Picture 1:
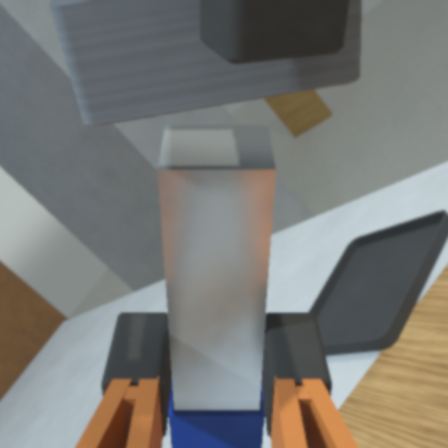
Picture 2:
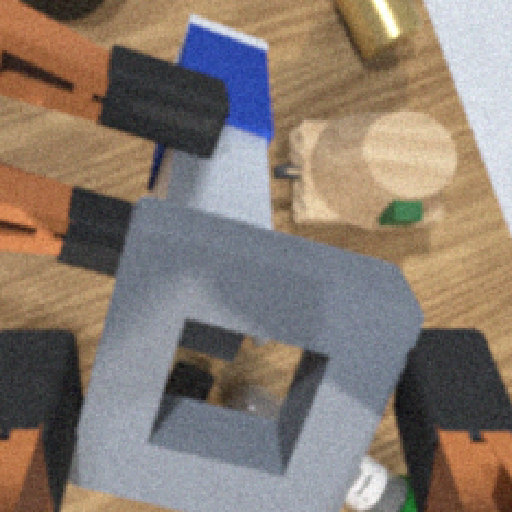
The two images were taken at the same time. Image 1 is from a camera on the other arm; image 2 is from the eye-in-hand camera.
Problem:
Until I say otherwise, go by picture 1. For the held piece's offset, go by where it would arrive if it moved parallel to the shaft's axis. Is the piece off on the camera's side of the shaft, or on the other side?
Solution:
the other side
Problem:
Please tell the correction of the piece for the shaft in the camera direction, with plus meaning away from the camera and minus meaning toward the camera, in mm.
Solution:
-5.0 mm
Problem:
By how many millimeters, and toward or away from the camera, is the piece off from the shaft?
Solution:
5.0 mm away from the camera.
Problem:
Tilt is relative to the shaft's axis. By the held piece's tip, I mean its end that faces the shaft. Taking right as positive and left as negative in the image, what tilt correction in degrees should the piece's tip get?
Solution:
-8°
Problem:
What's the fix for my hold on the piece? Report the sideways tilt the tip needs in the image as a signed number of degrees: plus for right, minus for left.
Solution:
-8°
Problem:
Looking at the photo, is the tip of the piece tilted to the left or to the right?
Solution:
To the right.
